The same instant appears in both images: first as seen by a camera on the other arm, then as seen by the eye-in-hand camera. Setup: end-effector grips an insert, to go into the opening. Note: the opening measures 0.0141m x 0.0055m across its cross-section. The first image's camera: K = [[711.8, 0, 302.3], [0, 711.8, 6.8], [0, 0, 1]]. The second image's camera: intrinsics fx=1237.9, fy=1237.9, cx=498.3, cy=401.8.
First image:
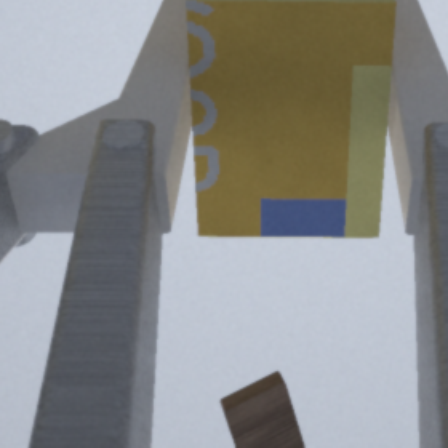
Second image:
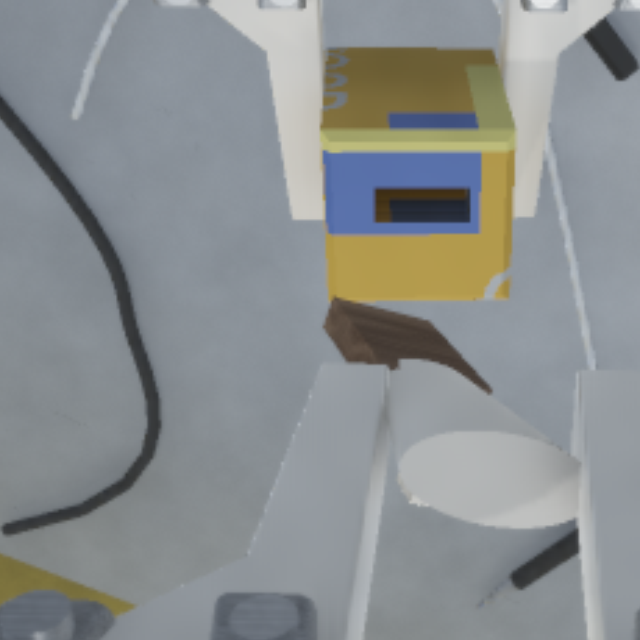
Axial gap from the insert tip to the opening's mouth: 41.8 mm
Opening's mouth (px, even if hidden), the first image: (291, 198)
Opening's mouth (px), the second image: (422, 205)
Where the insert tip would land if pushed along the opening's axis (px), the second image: (374, 183)
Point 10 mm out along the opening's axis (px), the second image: (425, 233)
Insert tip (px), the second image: (376, 322)
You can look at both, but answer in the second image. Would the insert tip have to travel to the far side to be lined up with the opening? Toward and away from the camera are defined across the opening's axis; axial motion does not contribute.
Yes
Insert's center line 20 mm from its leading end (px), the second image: (426, 385)
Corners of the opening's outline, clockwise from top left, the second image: (374, 188), (470, 187), (469, 221), (374, 222)
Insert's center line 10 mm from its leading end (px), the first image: (265, 432)
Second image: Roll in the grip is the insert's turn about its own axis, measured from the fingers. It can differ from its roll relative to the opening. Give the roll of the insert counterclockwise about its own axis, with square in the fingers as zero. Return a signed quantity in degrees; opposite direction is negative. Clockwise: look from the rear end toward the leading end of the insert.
-19.5
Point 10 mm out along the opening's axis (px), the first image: (291, 244)
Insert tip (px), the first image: (252, 390)
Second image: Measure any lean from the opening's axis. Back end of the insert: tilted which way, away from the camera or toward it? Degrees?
Toward the camera, 8.3°
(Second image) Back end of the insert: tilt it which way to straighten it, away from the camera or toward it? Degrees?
Away from the camera, 8.3°
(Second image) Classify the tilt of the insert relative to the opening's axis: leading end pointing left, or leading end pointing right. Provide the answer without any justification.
Left
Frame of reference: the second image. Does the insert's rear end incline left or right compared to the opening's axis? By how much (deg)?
15.2° right
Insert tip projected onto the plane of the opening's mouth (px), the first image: (249, 211)
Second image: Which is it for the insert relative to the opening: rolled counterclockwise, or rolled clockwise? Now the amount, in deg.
21.3° clockwise
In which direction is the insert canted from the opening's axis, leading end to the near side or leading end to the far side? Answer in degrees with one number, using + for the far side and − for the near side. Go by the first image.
+9.4
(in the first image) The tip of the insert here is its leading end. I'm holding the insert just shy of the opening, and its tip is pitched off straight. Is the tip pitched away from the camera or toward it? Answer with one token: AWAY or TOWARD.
AWAY
